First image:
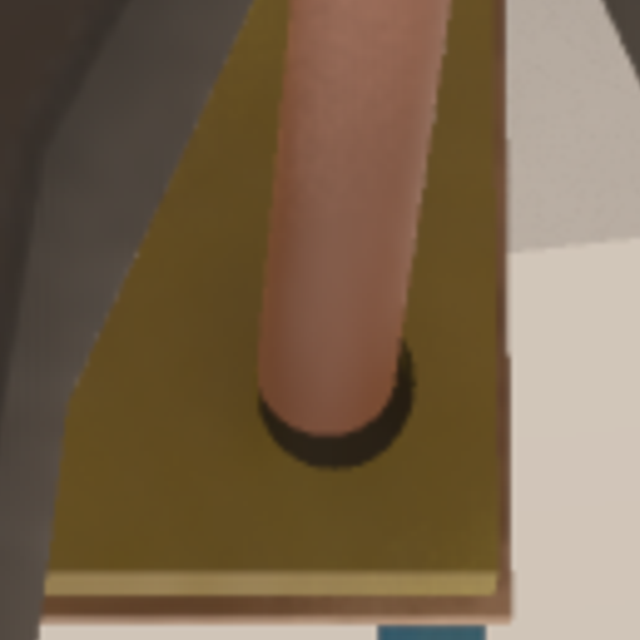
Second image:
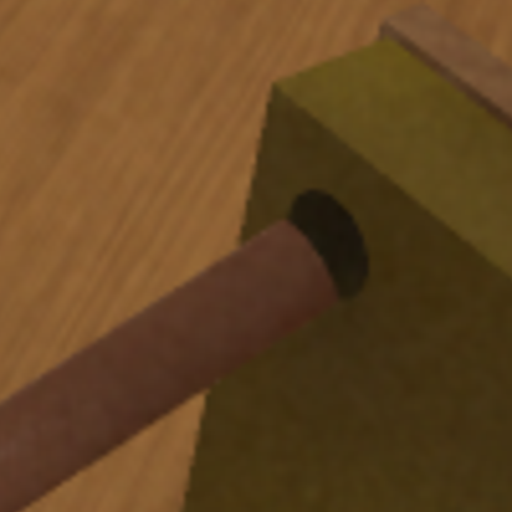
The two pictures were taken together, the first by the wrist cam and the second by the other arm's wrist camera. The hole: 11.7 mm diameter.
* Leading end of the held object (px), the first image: (325, 369)
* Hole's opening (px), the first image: (335, 383)
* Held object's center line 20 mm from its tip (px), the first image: (345, 208)
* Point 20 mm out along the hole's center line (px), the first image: (327, 332)
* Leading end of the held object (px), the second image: (306, 262)
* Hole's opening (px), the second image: (327, 245)
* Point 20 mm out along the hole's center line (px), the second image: (172, 314)
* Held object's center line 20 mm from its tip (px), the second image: (140, 371)
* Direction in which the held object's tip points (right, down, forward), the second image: [0.83, -0.53, 0.16]
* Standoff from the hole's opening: 3.2 mm
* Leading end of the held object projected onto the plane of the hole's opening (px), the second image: (330, 252)
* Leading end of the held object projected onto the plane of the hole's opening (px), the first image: (327, 377)
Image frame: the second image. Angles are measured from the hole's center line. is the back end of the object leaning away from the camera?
yes
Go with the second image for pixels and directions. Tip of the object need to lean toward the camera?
No
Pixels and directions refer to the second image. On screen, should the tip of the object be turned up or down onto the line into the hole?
down
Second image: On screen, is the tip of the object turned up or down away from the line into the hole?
up
